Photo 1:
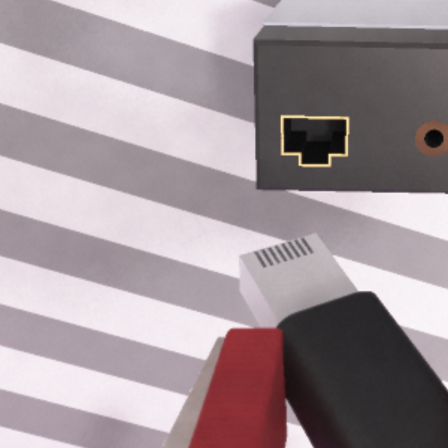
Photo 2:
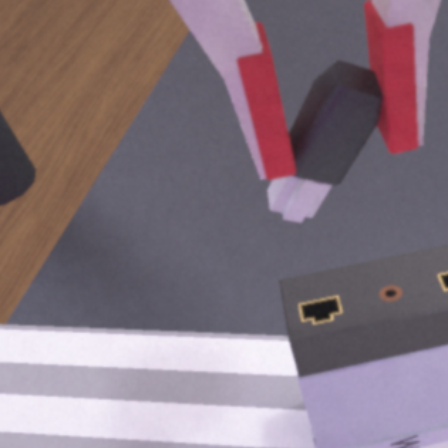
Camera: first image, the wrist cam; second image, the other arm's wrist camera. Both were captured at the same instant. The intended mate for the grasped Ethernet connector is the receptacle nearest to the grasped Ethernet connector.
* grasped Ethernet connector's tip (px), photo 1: (277, 260)
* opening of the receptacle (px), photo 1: (314, 136)
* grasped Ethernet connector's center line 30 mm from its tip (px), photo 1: (381, 420)
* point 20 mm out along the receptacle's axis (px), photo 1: (306, 170)
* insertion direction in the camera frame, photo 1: [0.00, -0.29, 0.96]
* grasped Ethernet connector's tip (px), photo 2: (289, 204)
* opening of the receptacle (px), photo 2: (320, 308)
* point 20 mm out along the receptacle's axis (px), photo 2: (310, 260)
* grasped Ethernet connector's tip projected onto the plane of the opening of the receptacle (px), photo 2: (316, 320)
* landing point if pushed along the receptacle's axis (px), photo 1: (303, 160)

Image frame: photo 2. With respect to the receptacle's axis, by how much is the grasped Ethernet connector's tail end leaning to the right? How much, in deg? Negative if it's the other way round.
29

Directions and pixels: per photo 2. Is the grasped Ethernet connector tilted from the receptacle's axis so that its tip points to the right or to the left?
left

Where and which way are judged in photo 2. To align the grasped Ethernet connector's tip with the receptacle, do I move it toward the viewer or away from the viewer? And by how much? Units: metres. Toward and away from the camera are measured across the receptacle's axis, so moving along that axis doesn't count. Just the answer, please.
away, 0.005 m

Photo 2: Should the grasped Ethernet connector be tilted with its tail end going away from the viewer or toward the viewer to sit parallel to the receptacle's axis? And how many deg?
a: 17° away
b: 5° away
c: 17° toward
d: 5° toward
a

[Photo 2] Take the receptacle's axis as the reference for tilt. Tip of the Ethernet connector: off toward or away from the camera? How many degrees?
Away, 17°

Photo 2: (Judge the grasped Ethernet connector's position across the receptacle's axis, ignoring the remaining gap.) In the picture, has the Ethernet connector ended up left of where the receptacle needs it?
Yes
